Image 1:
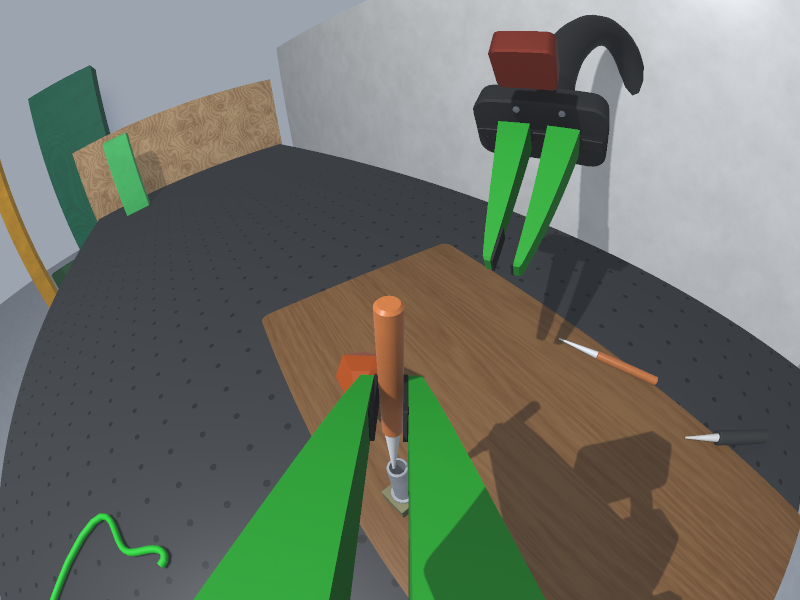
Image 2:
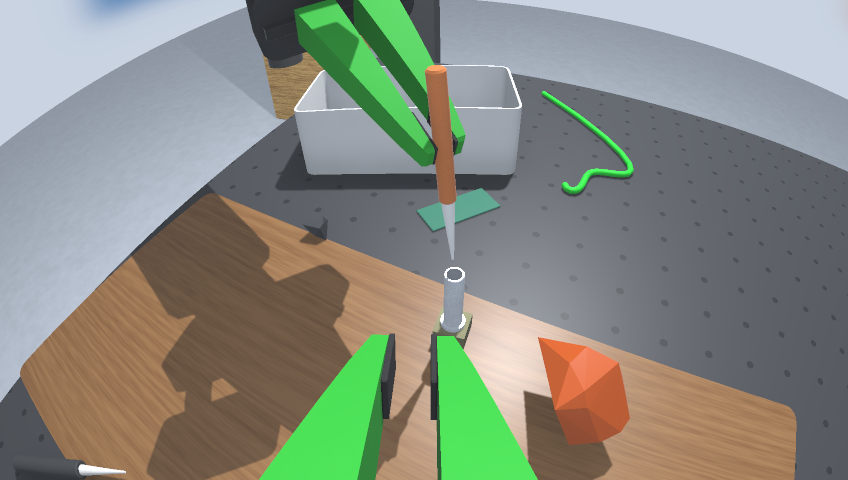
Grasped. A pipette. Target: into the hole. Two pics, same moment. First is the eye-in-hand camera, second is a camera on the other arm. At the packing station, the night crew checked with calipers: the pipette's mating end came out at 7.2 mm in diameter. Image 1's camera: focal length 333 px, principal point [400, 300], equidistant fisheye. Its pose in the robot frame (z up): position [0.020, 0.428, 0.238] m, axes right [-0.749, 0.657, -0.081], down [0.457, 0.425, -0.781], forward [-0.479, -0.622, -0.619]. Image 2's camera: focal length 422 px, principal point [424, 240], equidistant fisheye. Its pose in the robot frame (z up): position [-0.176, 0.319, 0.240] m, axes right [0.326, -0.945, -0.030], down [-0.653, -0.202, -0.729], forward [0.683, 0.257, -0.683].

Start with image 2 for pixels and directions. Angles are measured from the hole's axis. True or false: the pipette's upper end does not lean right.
true

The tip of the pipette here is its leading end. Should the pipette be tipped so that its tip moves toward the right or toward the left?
Its tip should move toward the left.

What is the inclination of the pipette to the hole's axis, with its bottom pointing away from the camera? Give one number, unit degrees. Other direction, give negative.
2

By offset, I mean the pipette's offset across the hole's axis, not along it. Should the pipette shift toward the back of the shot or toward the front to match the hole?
Toward the front

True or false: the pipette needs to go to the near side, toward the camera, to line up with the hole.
True

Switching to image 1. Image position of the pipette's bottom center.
[393, 467]

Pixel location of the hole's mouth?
[397, 467]

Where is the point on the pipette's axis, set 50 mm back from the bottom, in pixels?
[392, 422]

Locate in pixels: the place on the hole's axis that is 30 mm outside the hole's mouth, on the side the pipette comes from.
[391, 443]

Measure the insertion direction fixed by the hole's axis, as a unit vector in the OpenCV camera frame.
[0.08, 0.78, 0.62]

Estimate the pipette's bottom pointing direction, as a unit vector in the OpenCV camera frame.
[0.00, 0.78, 0.63]

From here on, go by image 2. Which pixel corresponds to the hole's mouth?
[454, 274]

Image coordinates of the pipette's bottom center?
[452, 259]

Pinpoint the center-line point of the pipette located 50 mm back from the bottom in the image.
[446, 189]

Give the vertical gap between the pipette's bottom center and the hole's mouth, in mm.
9 mm

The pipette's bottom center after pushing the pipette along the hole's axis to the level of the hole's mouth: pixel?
[452, 269]

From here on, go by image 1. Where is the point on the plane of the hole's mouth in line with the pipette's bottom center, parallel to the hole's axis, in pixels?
[395, 473]
